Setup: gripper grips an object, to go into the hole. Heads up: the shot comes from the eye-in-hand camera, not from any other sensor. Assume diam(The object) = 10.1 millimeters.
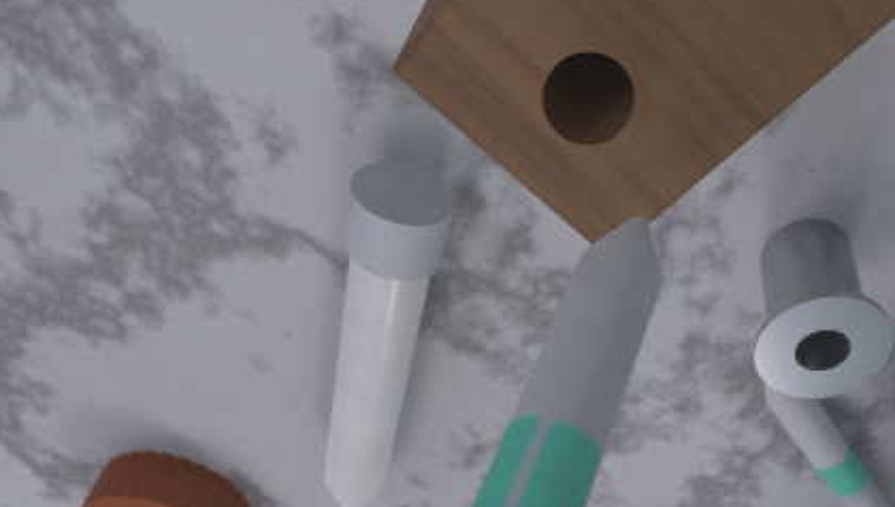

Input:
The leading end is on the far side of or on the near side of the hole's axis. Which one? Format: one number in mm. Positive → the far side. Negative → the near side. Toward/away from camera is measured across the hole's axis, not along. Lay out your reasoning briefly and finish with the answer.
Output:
Leading end at [639, 224], hole at [588, 100]
Gap along the axis ≈ 7.5 mm
Pushed straight in, it lands at [640, 191]
Its miss has a component of 88.3 px to the far side
Scale that way ≈ 7.77 px/mm
Offset = 88.3 / 7.77 = 11.4 mm
=> 11.4
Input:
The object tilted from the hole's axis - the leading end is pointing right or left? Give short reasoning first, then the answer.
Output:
Leading end at [639, 224]
30 mm back along its center line: [567, 411]
If it were straight, that would be at [633, 394]
The difference has a component of 64.8 px left
At about 9.88 px/mm, that's 64.8 / 9.88 = 6.6 mm
Its back end leans asin(6.6 / 30) = 13° that way, so its leading end points right
=> Right
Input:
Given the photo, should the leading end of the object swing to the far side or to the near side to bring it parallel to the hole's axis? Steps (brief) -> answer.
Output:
Leading end at [639, 224]
30 mm back along its center line: [567, 411]
If it were straight, that would be at [633, 394]
The difference has a component of 27.8 px to the far side
At about 7.02 px/mm, that's 27.8 / 7.02 = 4.0 mm
Its back end leans asin(4.0 / 30) = 8° that way, so its leading end points to the near side
=> Far side
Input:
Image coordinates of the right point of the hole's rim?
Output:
[634, 102]
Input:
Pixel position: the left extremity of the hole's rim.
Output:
[542, 98]
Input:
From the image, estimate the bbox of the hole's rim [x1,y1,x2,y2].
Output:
[542, 52, 634, 144]
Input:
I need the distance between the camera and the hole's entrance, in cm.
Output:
10.4 cm
